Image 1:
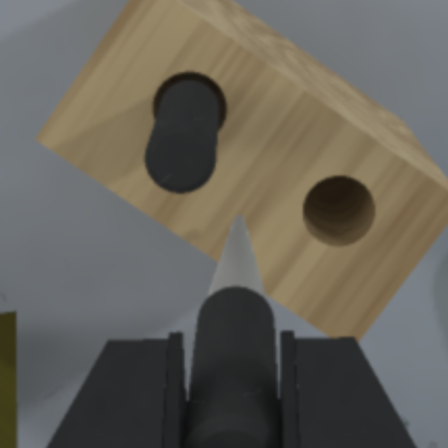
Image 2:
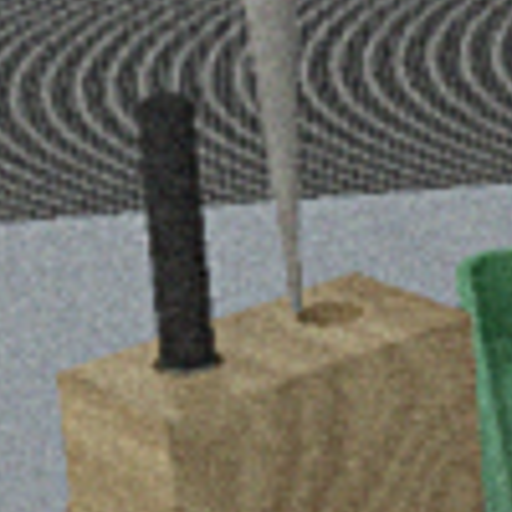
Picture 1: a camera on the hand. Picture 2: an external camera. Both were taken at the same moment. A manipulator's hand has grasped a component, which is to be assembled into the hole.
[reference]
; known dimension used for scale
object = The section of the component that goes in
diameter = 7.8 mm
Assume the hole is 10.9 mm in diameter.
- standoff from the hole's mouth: 6.3 mm
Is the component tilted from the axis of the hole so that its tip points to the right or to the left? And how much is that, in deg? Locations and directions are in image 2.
0°
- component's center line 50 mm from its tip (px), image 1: (235, 321)
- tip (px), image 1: (239, 219)
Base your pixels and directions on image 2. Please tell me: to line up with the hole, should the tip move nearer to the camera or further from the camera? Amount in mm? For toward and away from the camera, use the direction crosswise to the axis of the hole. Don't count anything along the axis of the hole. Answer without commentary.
further, 14.0 mm
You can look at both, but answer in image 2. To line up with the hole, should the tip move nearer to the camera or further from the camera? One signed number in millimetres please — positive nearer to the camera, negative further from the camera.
-14.0
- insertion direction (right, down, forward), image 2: [0.09, 0.93, 0.36]
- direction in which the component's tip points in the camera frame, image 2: [0.09, 0.92, 0.37]
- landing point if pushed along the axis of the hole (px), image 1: (238, 210)
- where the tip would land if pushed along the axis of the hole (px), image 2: (299, 349)
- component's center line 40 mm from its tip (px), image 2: (274, 51)
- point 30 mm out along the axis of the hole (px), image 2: (315, 126)
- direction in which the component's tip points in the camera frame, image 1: [-0.01, -0.23, 0.97]
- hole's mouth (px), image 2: (329, 313)
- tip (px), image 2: (296, 309)
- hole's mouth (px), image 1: (338, 211)
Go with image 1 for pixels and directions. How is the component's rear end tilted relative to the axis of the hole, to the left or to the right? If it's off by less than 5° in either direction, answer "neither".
neither
